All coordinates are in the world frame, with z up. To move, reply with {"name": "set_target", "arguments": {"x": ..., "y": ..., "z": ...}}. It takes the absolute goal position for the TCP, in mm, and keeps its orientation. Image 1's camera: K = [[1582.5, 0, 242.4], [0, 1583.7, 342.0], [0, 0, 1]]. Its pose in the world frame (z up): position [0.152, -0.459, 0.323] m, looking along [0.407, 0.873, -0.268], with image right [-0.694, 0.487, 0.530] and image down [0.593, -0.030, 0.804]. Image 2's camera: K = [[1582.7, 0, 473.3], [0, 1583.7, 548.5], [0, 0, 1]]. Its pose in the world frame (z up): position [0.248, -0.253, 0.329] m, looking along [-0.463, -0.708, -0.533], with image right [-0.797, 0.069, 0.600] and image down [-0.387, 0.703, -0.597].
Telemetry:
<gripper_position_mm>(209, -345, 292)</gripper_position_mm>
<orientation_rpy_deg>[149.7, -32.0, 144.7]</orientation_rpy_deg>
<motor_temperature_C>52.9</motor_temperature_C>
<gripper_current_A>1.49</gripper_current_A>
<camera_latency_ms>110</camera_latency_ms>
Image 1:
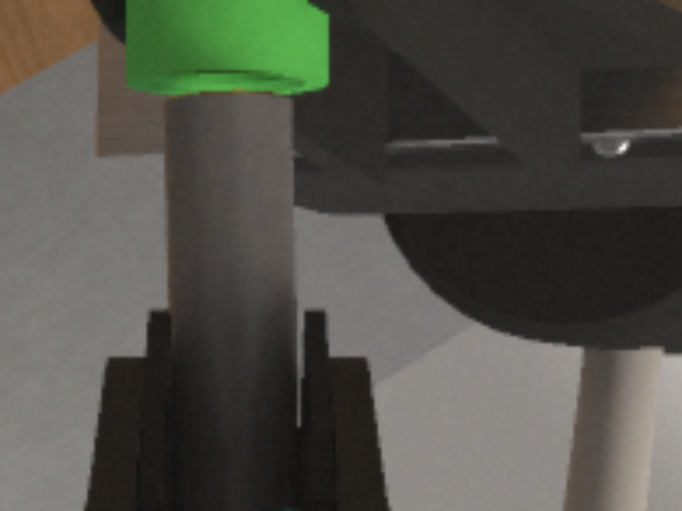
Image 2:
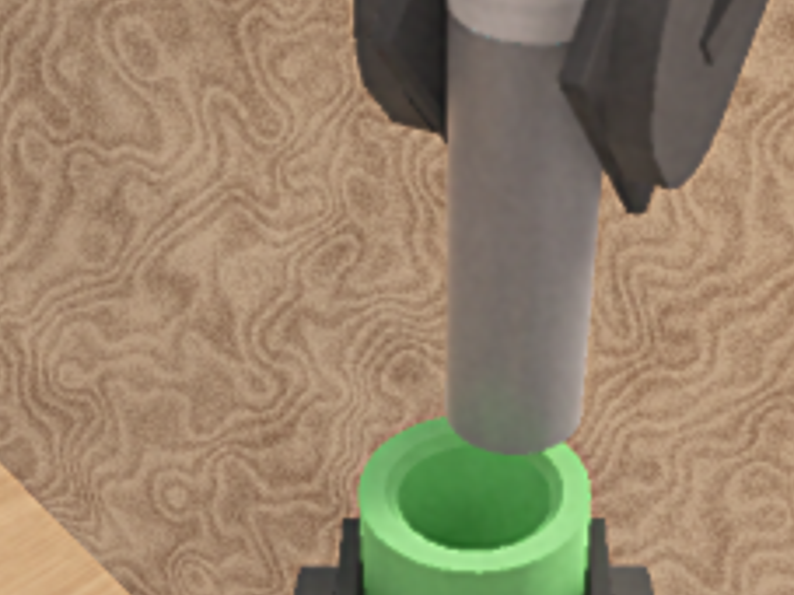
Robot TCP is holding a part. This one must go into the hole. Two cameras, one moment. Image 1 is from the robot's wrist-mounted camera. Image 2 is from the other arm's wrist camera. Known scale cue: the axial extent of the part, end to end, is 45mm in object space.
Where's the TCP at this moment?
(209, -345, 292)
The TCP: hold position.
{"name": "set_target", "arguments": {"x": 209, "y": -345, "z": 292}}
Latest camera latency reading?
110 ms
